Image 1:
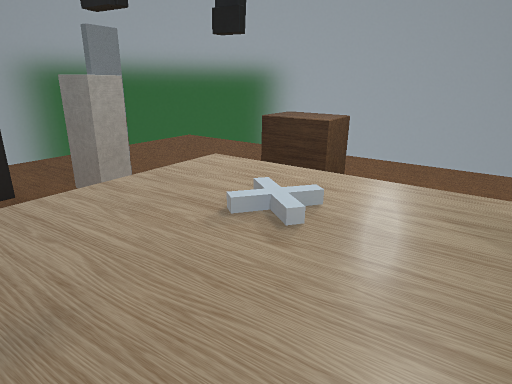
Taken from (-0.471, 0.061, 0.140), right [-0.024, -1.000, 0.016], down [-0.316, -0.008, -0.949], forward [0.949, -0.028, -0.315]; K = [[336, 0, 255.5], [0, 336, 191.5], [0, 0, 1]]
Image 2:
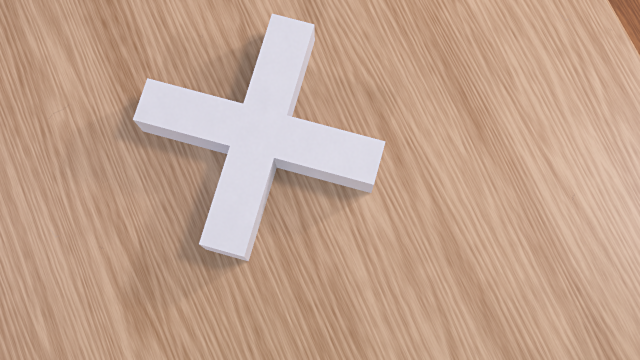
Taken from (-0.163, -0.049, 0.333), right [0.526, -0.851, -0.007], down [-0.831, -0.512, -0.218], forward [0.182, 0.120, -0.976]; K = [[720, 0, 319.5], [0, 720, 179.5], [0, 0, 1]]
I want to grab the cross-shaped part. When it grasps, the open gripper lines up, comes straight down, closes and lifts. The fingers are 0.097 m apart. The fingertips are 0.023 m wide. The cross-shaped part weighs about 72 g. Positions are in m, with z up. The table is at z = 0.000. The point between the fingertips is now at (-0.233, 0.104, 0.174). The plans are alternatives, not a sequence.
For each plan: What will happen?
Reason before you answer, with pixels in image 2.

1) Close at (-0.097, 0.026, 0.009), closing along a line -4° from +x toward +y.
Open fingertips: (198, 216) and (322, 53)
Their height above the table: 0.009 m
Way in: a finger hits the cross-shaped part at (314, 24).
Answer: A finger hits the cross-shaped part on the way in.

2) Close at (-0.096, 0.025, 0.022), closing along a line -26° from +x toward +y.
Open fingertips: (169, 180) and (353, 68)
Their height above the table: 0.022 m
Way in: clear.
Between the pads: nothing. They close 0.003 m short of it.
Answer: The fingers miss it, and close on air.
